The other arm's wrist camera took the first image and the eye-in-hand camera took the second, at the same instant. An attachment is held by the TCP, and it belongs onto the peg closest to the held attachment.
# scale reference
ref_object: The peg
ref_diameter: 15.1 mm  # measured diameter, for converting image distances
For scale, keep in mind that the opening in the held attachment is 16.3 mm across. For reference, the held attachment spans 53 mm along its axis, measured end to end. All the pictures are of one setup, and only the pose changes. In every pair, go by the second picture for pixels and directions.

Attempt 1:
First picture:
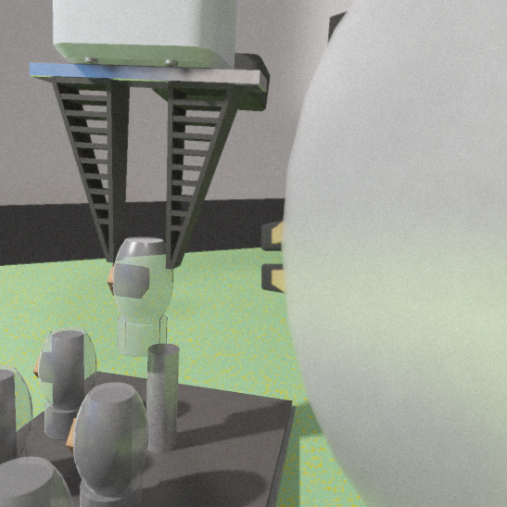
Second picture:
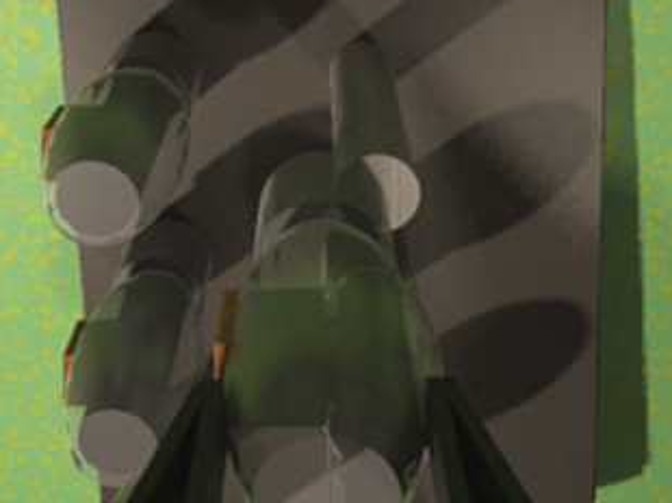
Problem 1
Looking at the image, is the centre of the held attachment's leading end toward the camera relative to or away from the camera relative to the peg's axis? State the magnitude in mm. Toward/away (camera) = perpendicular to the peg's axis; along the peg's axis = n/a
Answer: away, 2 mm
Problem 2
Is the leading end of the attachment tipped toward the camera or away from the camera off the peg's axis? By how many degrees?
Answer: 0°
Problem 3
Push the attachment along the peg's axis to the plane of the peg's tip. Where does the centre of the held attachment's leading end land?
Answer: [323, 208]

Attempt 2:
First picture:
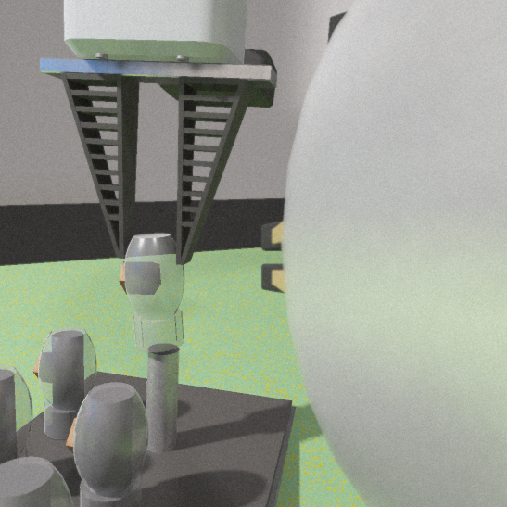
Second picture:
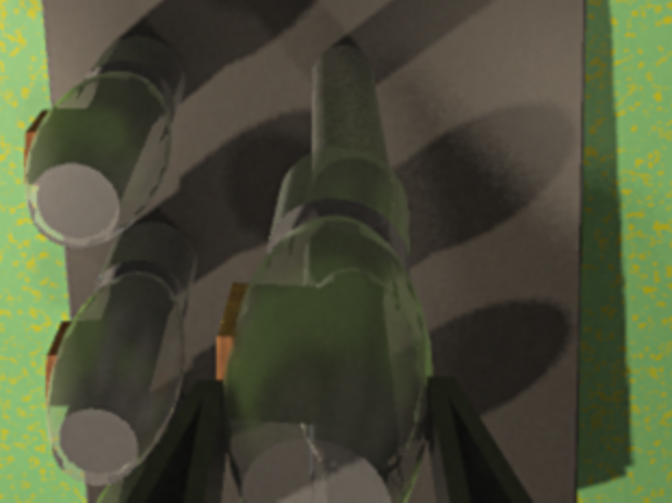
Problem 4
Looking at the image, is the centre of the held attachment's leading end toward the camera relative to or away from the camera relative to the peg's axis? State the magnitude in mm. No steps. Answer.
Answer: 0 mm
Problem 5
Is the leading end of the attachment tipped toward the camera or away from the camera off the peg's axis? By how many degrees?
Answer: toward, 1°
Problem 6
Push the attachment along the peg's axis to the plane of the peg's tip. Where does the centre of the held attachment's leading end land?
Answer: [342, 196]

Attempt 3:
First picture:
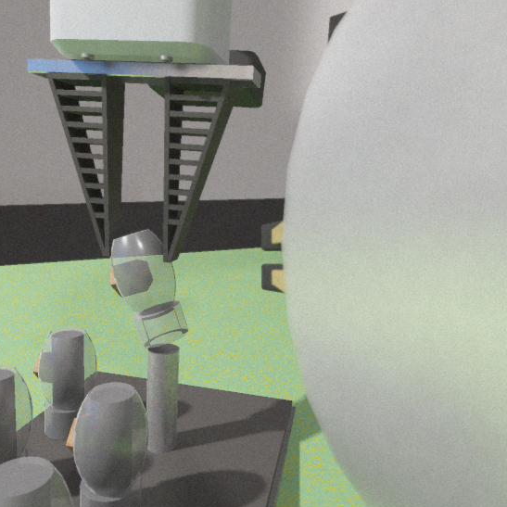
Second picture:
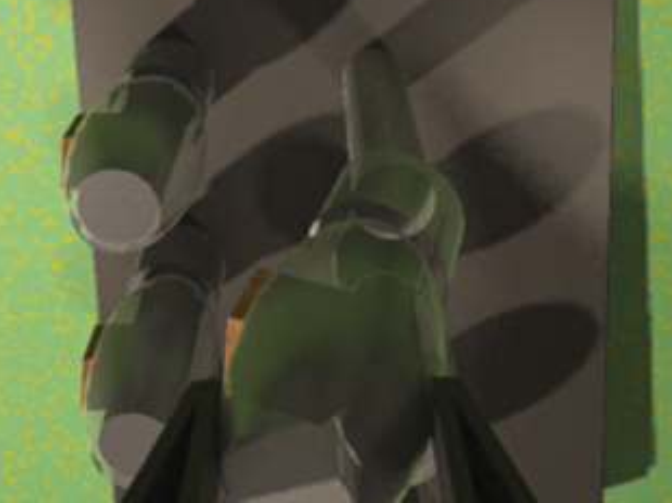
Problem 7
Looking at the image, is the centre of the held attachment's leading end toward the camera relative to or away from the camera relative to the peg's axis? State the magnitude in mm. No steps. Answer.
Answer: toward, 2 mm
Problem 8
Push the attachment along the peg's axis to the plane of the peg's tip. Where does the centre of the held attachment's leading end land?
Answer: [395, 191]

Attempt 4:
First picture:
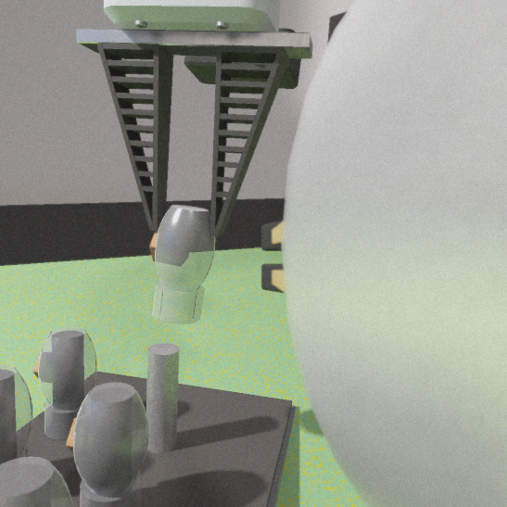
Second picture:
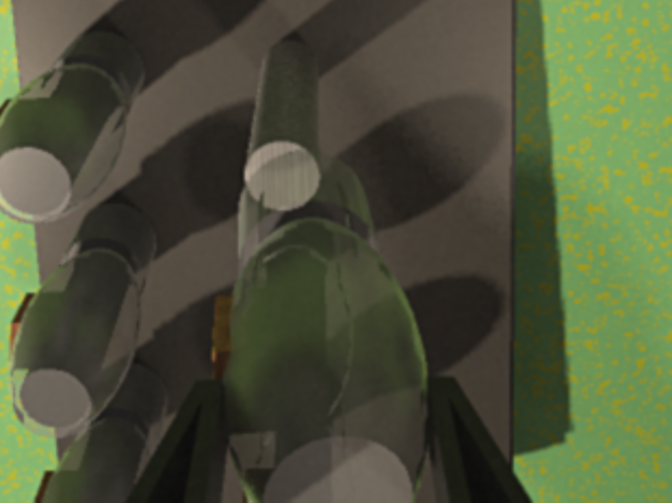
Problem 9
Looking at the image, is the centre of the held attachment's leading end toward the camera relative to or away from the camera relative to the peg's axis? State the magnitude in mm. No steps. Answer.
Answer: toward, 4 mm
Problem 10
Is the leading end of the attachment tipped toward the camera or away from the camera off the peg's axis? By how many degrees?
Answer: 0°
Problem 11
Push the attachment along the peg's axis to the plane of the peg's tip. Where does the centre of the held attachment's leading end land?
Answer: [304, 158]

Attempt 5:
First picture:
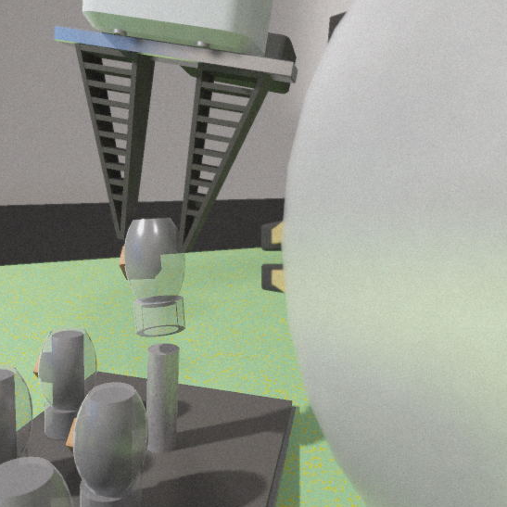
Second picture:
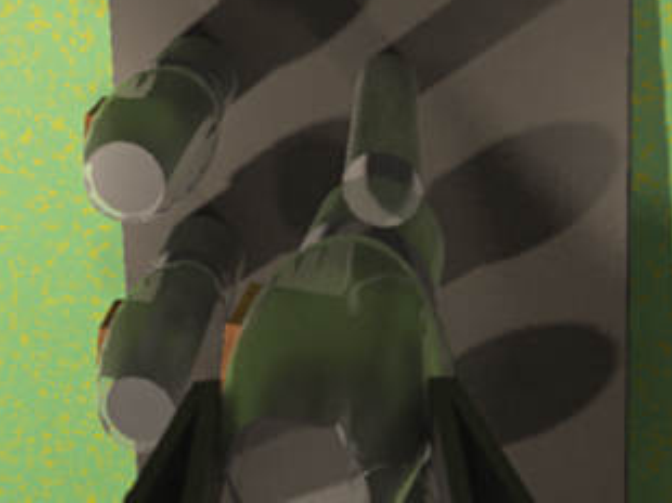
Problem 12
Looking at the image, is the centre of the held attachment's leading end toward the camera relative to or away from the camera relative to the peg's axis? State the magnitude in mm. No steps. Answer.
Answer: away, 3 mm
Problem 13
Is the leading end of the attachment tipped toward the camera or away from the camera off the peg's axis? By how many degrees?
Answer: away, 3°
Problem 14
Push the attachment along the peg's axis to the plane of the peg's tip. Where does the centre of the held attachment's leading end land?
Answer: [381, 206]

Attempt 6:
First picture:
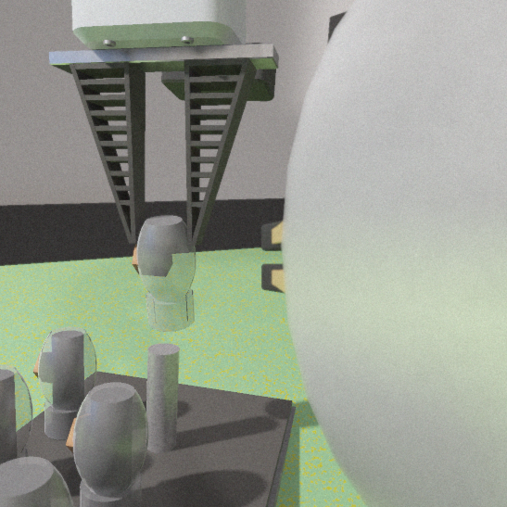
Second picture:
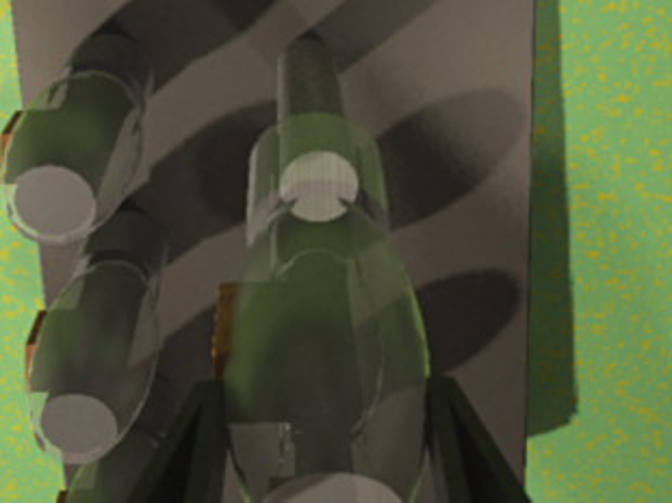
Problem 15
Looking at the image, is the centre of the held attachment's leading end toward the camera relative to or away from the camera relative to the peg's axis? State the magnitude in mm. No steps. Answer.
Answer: toward, 12 mm
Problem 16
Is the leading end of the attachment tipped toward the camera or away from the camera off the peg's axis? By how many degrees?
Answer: toward, 11°
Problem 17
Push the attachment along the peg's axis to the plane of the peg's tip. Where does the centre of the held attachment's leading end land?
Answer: [312, 130]
